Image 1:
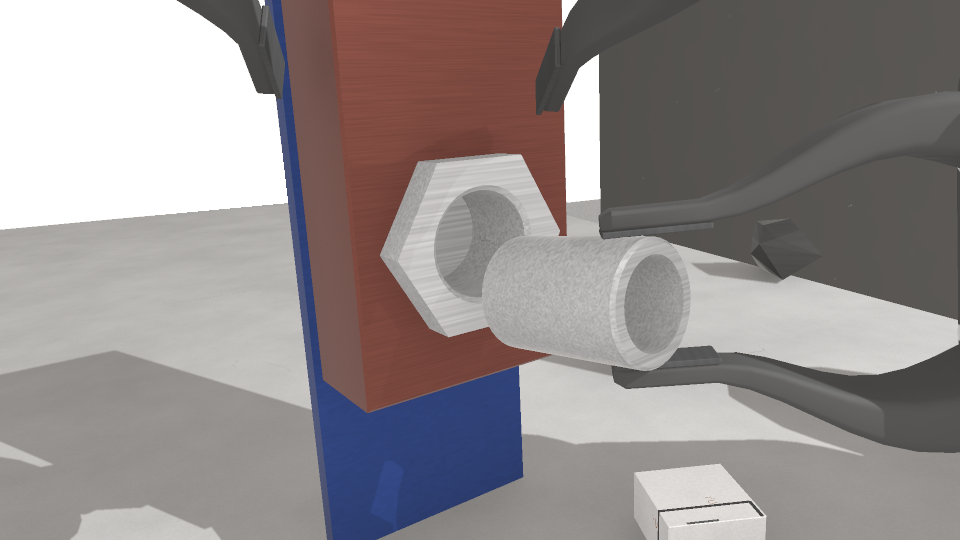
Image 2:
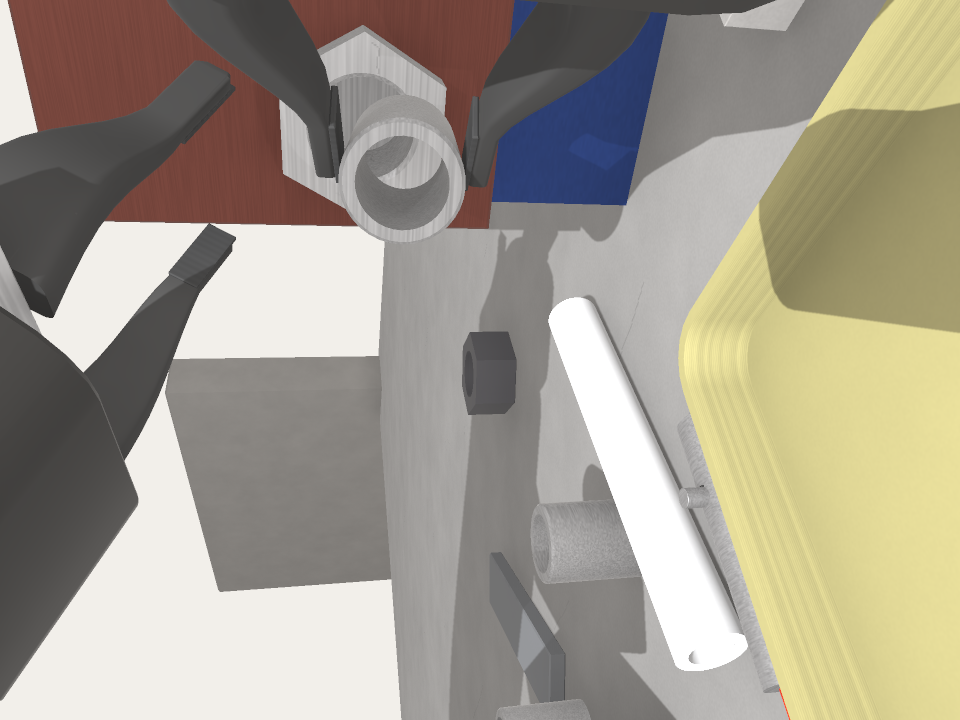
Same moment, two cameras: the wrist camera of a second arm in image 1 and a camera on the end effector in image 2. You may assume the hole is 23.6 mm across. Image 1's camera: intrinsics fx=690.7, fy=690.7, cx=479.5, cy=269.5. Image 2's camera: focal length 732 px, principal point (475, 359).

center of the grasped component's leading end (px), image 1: (524, 291)
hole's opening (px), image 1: (485, 244)
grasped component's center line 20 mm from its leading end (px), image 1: (601, 299)
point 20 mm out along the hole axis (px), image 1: (544, 258)
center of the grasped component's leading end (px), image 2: (403, 149)
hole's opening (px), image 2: (363, 131)
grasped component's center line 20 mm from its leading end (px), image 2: (403, 170)
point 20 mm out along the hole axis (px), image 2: (368, 160)
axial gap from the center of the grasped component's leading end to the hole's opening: 13 mm
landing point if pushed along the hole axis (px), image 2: (398, 132)
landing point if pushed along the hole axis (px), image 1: (487, 280)
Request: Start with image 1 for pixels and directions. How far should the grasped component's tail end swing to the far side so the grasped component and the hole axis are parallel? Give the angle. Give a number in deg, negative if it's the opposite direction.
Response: -4
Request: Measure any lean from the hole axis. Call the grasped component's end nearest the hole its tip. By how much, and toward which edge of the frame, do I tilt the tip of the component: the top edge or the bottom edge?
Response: 8° toward the top edge
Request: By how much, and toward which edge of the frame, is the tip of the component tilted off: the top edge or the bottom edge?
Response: 8° toward the bottom edge
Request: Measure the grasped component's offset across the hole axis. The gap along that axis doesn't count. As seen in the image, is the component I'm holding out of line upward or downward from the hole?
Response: downward
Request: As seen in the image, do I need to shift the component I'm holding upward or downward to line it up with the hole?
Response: upward
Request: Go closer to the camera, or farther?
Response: Closer.
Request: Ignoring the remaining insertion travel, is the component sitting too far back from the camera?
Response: Yes.
